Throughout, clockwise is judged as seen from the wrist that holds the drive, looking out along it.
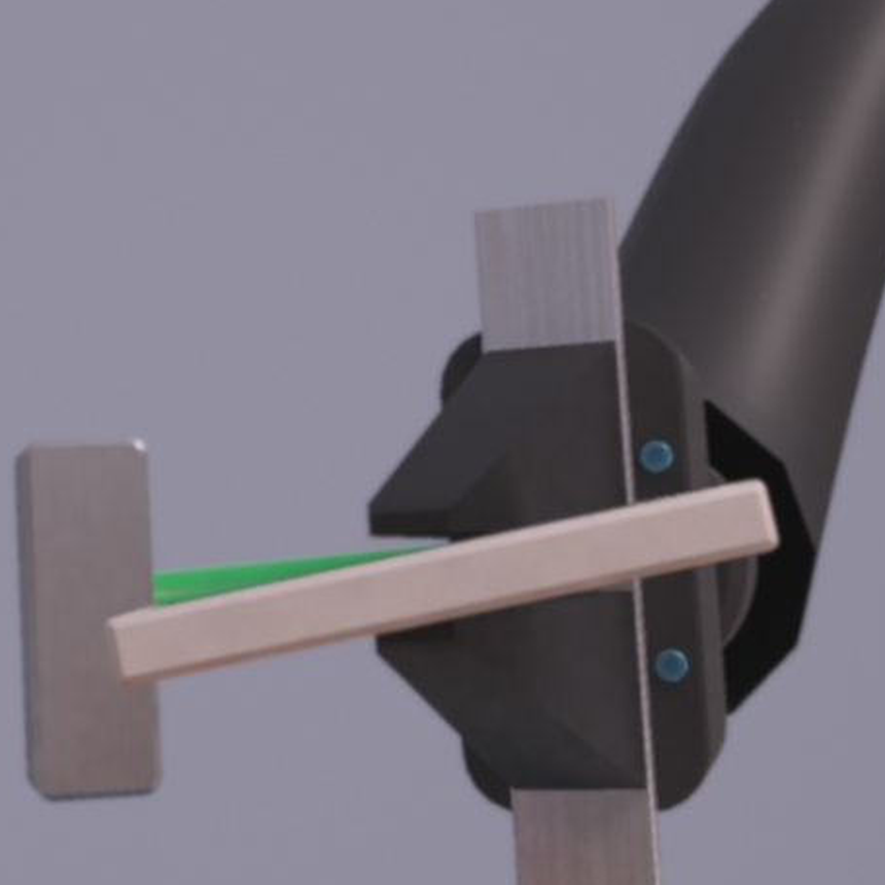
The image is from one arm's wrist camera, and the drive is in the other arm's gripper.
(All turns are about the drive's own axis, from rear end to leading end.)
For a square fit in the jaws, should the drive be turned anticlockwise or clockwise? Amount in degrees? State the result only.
9° anticlockwise
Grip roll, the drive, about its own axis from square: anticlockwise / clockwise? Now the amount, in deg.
9° clockwise
